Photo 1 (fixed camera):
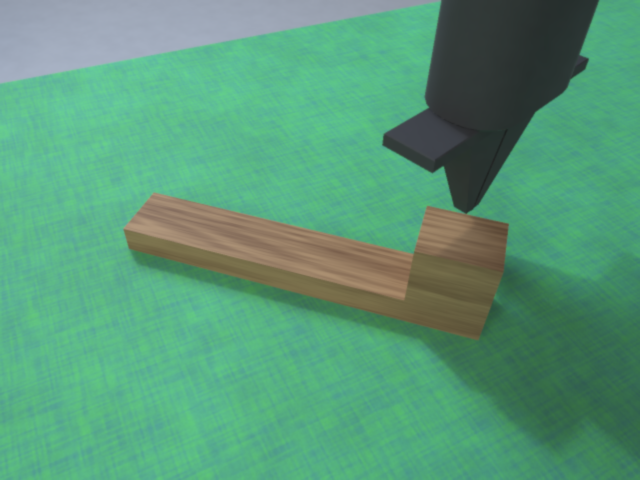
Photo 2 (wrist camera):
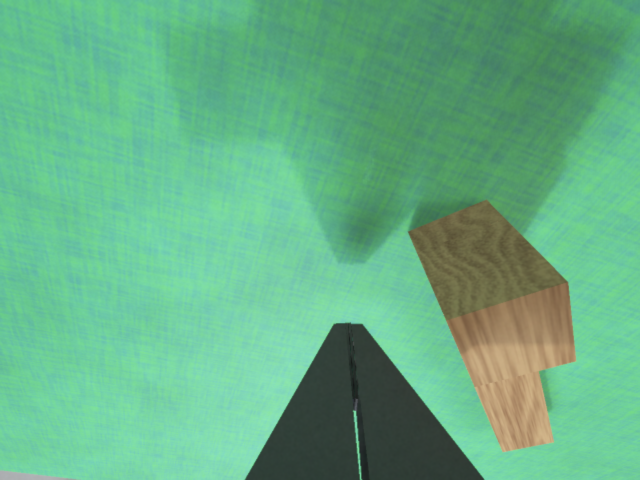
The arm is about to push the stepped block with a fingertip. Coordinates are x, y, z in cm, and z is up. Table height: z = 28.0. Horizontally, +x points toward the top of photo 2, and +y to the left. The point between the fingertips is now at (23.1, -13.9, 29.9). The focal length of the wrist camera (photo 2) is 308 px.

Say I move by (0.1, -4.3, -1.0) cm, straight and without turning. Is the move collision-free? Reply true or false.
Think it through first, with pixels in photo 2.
Path of the gripper's tip: (347, 328) to (454, 307)
Height above the table: 1.9 cm to 0.9 cm
After 1.9 cm, a finger hits the stepped block at (471, 375).
Answer: false
